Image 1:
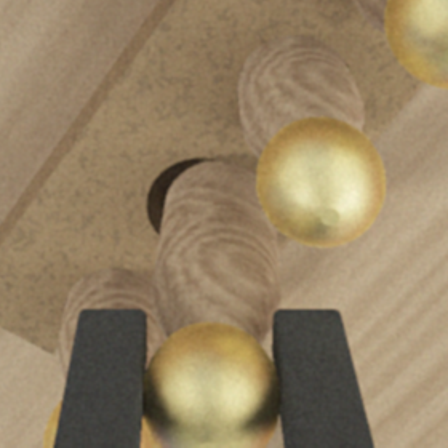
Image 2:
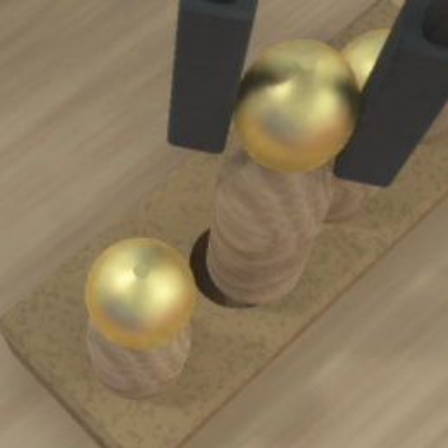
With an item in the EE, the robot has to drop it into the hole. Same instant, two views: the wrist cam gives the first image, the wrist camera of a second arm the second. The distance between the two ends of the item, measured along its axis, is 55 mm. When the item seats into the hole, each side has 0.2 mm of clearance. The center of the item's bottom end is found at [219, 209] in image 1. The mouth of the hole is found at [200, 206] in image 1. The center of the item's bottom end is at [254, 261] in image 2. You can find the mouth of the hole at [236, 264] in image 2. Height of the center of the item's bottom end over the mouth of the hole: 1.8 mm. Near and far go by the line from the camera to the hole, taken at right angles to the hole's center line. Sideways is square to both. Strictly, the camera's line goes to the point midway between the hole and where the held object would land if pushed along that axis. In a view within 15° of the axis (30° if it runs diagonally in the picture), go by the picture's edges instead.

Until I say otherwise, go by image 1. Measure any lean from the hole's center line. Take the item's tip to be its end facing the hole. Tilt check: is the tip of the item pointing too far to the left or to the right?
right
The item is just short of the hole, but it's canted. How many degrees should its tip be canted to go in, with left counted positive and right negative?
+3°
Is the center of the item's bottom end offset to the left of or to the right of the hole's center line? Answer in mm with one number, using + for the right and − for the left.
3
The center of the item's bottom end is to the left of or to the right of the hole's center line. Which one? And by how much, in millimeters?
3 mm right
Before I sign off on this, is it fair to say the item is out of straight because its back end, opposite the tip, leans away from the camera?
No
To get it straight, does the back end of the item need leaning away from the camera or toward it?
Away from the camera
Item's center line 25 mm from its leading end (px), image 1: [215, 294]
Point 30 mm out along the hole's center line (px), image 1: [202, 317]
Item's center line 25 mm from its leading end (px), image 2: [273, 191]
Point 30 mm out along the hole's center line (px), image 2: [263, 187]
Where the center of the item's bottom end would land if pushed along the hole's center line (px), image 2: [252, 265]
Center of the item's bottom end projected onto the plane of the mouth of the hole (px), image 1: [219, 203]
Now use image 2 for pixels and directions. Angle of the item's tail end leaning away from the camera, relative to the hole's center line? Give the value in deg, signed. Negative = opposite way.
2
